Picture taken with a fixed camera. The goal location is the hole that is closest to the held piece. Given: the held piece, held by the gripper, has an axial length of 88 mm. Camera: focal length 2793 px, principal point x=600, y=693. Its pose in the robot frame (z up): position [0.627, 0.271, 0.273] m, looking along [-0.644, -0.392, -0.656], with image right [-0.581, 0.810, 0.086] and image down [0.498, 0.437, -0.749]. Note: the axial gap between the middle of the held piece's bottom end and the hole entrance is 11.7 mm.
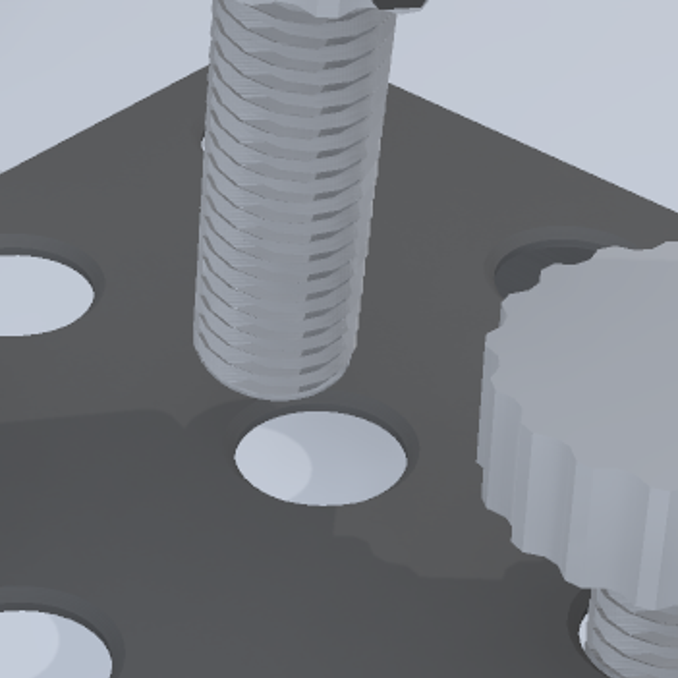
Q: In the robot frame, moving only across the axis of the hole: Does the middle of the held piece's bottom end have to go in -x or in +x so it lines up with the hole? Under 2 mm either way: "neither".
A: neither

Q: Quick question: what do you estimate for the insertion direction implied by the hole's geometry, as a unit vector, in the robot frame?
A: [0.00, 0.00, -1.00]

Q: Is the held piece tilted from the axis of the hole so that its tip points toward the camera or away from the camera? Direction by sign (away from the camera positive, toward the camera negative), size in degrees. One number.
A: 13

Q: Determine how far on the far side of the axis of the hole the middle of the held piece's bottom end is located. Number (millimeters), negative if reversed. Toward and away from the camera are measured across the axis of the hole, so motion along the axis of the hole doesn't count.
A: 5

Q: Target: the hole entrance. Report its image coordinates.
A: x=321, y=445

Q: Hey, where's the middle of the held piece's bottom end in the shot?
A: x=273, y=344

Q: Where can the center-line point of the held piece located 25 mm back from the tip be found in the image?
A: x=287, y=196

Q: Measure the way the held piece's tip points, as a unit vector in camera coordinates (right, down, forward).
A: [-0.16, 0.58, 0.80]

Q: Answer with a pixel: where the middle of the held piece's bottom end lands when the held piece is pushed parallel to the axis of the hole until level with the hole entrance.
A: x=273, y=422
